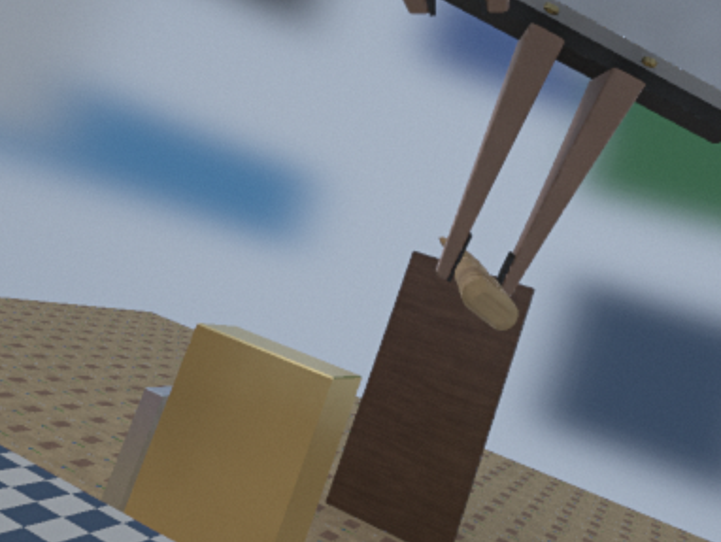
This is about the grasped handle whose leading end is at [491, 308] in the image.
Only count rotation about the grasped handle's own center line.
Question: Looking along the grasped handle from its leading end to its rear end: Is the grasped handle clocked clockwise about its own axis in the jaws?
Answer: yes
